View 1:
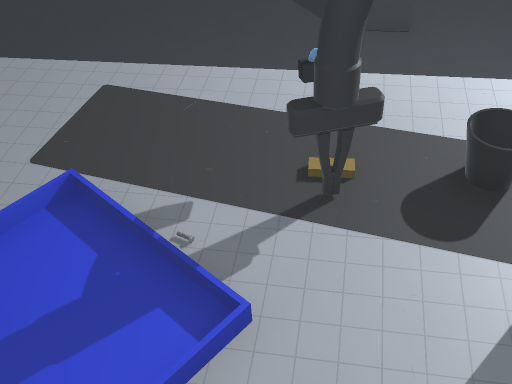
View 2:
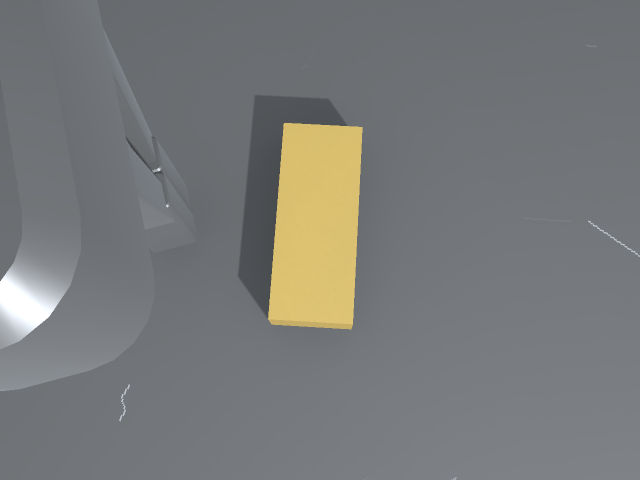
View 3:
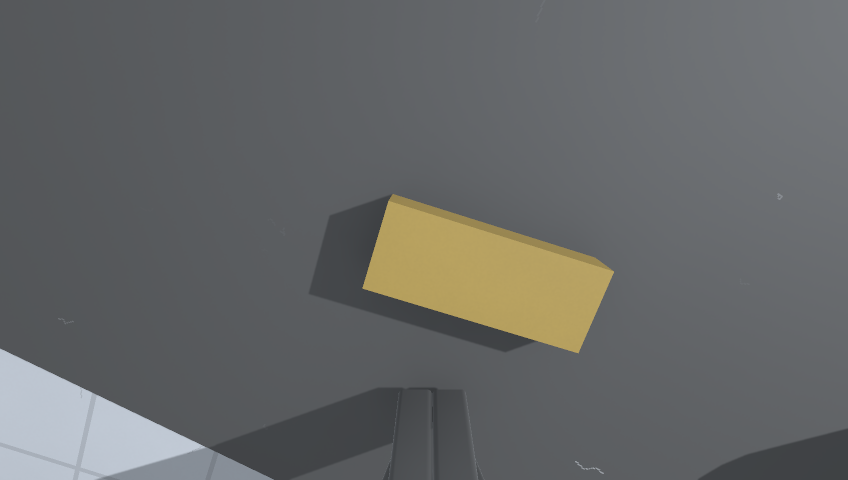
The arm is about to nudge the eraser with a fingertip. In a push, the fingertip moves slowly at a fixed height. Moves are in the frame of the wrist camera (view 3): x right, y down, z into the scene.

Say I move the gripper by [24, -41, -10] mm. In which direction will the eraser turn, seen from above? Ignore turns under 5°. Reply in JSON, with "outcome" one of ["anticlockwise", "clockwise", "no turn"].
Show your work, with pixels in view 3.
The push goes from [432, 409] to [522, 273].
In view 3, it goes mostly up.
The center of mass is at [484, 272].
The push's line passes right of the center of mass.
Pushing up, right of the center of mass, turns it counterclockwise.
Answer: {"outcome": "anticlockwise"}

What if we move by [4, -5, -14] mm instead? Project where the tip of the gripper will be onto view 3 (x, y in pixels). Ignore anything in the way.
[448, 413]

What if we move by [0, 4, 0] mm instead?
[432, 425]

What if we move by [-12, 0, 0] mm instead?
[389, 409]
